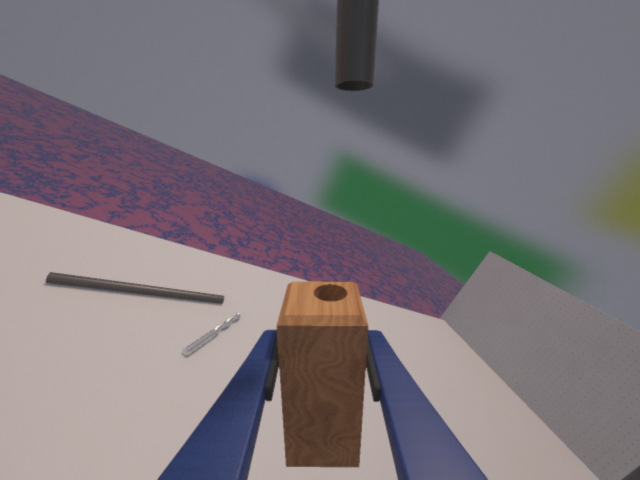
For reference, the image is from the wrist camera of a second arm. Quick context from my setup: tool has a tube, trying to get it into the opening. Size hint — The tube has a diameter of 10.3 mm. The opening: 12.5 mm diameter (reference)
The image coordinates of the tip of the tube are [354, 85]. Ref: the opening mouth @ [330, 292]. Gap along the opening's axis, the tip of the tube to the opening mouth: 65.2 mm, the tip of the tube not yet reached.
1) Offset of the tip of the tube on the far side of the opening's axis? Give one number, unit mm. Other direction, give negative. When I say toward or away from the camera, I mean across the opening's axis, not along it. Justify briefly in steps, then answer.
Tip at [354, 85], opening at [330, 292]
Gap along the axis ≈ 65.2 mm
Pushed straight in, it lands at [347, 299]
Its miss has a component of 6.4 px towards the camera
Scale that way ≈ 1.47 px/mm
Offset = 6.4 / 1.47 = 4.4 mm
Answer: -4.4
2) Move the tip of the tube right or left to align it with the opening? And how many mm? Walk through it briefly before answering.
Tip at [354, 85], opening at [330, 292]
Gap along the axis ≈ 65.2 mm
Pushed straight in, it lands at [347, 299]
Its miss has a component of 16.8 px right
Scale that way ≈ 2.81 px/mm
Offset = 16.8 / 2.81 = 6.0 mm
Answer: Left, 6.0 mm
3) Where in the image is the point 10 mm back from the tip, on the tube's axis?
[355, 41]
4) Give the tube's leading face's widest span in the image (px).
39 px
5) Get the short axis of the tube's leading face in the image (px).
12 px
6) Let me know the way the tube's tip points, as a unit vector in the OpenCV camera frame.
[-0.01, 0.96, 0.28]
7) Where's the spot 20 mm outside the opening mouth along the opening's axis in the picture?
[330, 240]
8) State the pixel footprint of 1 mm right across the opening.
2.7
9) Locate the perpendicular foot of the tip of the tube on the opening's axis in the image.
[332, 90]
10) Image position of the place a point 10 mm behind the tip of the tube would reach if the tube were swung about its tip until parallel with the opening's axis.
[355, 41]
